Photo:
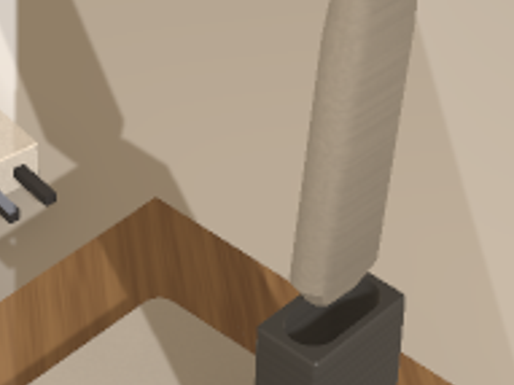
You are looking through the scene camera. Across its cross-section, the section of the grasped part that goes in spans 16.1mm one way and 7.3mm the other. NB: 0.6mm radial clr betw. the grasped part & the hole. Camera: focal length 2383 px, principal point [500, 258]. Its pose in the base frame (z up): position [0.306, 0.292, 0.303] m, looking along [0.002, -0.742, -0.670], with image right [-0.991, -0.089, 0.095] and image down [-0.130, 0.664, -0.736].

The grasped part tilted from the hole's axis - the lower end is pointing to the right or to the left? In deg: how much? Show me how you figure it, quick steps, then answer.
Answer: Lower end at [330, 288]
30 mm back along its center line: [355, 118]
If it were straight, that would be at [341, 128]
The difference has a component of 13.8 px to the right
At about 7.32 px/mm, that's 13.8 / 7.32 = 1.9 mm
Its back end leans asin(1.9 / 30) = 4° that way, so its lower end points to the left
Answer: Left, 4°
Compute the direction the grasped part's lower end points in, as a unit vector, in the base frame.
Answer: [0.05, 0.09, -0.99]
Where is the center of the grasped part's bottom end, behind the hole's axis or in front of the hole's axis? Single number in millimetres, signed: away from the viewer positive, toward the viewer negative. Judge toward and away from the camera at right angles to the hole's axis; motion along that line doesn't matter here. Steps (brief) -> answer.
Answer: Lower end at [330, 288], hole at [332, 310]
Gap along the axis ≈ 2.7 mm
Pushed straight in, it lands at [330, 301]
Its miss has a component of 8.2 px away from the viewer
Scale that way ≈ 4.75 px/mm
Offset = 8.2 / 4.75 = 1.7 mm
Answer: 1.7
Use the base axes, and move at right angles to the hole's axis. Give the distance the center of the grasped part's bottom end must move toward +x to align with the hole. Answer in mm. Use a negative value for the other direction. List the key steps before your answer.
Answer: Move to the right ≈ 0.4 mm, along [-1.00, -0.10, 0.00]
Move away from the viewer ≈ -1.7 mm, along [0.10, -1.00, 0.00]
x: 0.4 × -1.0 + -1.7 × 0.1 = -0.6 mm
Answer: -0.6
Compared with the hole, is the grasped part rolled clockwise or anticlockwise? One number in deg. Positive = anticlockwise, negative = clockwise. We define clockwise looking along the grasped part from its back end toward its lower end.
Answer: 2
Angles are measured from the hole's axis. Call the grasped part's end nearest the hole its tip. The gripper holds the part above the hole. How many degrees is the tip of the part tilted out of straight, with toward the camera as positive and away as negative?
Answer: +5°
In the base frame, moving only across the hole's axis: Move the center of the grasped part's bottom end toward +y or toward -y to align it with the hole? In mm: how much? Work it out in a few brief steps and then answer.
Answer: Move to the right ≈ 0.4 mm, along [-1.00, -0.10, 0.00]
Move away from the viewer ≈ -1.7 mm, along [0.10, -1.00, 0.00]
y: 0.4 × -0.1 + -1.7 × -1.0 = 1.7 mm
Answer: +y, 1.7 mm
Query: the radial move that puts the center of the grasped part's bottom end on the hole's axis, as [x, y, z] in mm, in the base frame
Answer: [-0.6, 1.7, 0.0]
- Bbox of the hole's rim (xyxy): [283, 275, 380, 346]
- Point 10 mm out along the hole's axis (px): [335, 259]
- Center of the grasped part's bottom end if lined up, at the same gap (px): [333, 296]
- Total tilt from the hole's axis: 6°
